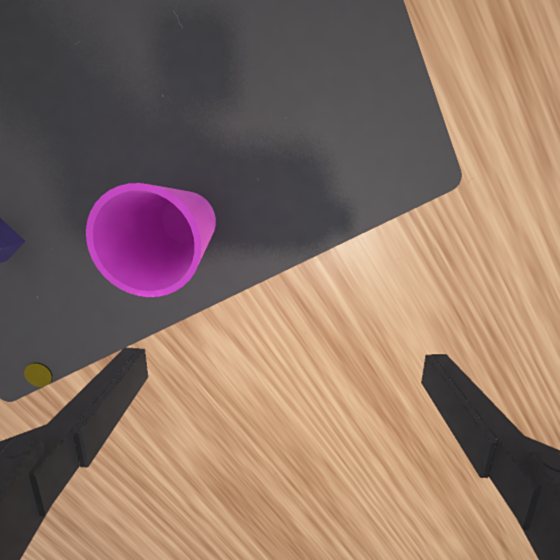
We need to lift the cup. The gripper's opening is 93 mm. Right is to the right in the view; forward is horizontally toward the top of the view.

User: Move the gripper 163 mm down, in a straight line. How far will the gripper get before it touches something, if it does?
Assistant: About 76 mm
